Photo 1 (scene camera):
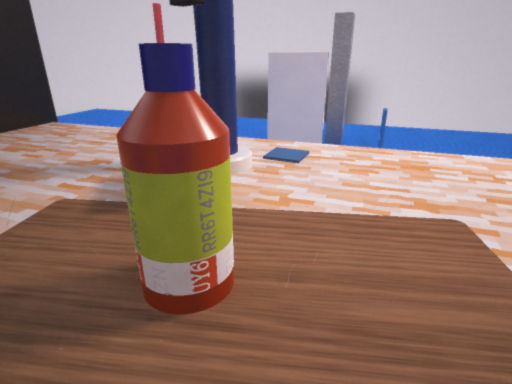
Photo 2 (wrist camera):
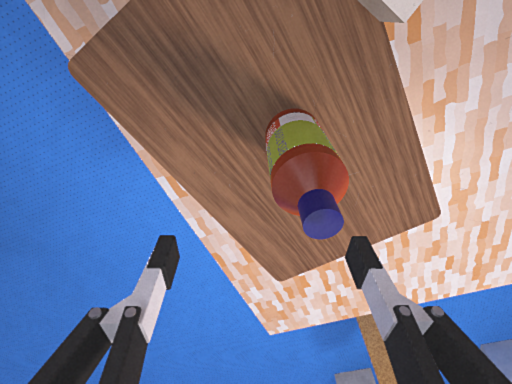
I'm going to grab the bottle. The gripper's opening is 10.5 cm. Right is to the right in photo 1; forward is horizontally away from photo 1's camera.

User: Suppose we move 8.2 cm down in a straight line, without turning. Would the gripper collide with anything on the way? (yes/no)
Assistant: yes
